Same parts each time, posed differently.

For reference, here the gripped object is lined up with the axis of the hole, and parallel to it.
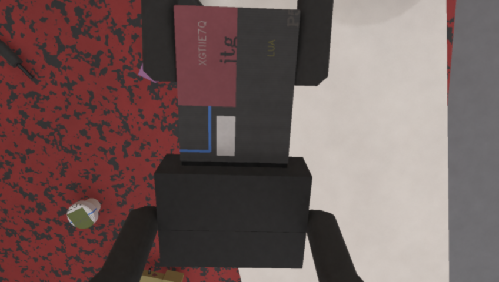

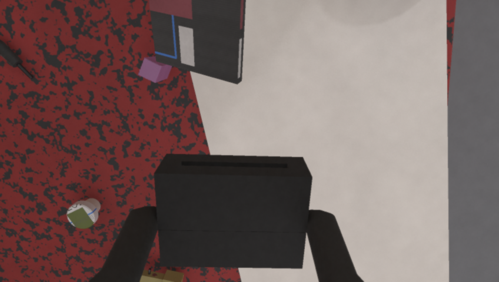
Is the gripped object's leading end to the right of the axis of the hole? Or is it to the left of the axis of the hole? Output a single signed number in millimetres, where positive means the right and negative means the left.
-9
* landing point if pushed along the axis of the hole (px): (198, 142)

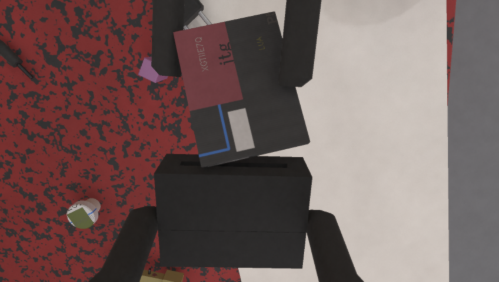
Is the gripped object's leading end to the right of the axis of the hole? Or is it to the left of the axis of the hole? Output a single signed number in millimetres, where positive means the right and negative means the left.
5
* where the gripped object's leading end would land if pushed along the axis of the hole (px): (255, 169)

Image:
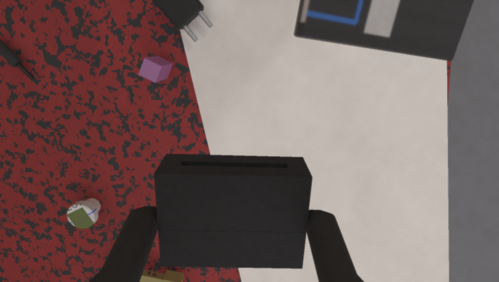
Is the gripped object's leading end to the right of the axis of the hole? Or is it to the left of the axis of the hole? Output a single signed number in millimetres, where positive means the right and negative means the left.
22
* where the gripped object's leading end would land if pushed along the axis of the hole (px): (350, 228)

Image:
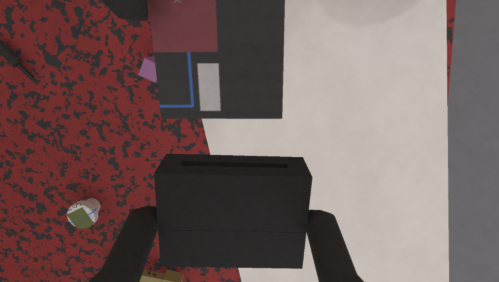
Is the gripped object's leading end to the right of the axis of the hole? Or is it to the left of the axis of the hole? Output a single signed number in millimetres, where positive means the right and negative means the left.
-3
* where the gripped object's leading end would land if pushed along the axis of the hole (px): (221, 173)

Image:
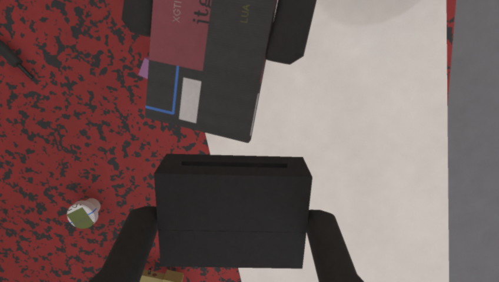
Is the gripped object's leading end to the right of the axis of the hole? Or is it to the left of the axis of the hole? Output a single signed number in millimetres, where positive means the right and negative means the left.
-8
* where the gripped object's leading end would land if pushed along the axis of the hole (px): (197, 163)

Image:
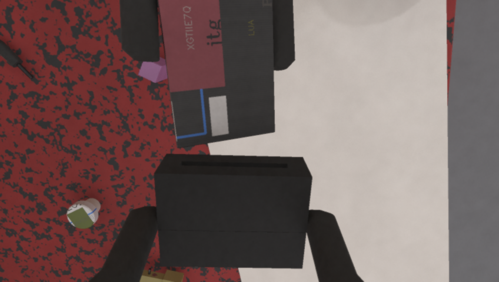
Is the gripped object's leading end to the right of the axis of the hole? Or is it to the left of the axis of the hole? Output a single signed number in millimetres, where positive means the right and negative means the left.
-2
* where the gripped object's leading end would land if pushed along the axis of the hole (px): (227, 155)

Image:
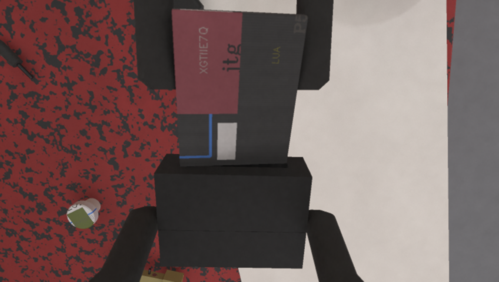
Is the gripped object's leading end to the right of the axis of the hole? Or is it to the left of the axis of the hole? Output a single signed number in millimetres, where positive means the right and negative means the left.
0
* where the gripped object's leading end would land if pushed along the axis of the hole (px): (234, 164)
